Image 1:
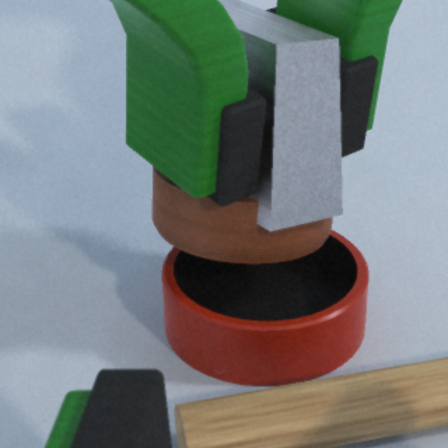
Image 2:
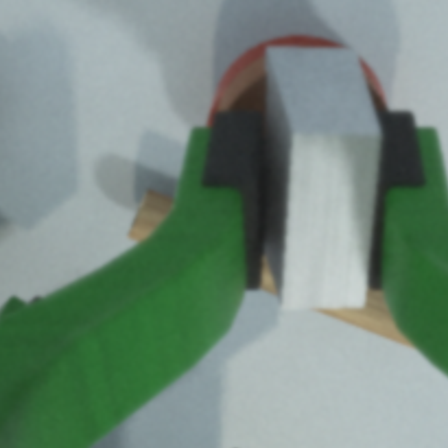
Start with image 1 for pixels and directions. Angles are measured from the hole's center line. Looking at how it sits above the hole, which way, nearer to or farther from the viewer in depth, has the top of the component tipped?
Away from the viewer
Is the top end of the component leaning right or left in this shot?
Right.
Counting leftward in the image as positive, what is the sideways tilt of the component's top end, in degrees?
-3°
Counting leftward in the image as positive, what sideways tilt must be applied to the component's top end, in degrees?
3°
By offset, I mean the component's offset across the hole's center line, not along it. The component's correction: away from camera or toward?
Toward the camera.
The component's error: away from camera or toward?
Away from the camera.
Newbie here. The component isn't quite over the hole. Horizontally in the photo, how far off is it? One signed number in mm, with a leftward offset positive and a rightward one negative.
+3.5 mm
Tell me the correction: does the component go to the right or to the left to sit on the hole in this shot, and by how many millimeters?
To the right, 3.5 millimeters
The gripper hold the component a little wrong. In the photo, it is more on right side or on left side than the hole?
Left side
